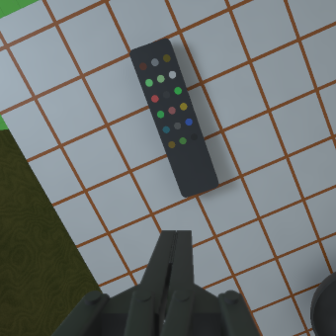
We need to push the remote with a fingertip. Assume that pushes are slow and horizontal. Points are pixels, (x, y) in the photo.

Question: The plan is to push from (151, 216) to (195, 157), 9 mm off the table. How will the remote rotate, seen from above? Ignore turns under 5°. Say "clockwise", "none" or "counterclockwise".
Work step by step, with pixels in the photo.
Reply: In the photo, it goes mostly up.
The center of mass is at (176, 121).
The push's line passes right of the center of mass.
Pushing up, right of the center of mass, turns it counterclockwise.
Answer: counterclockwise
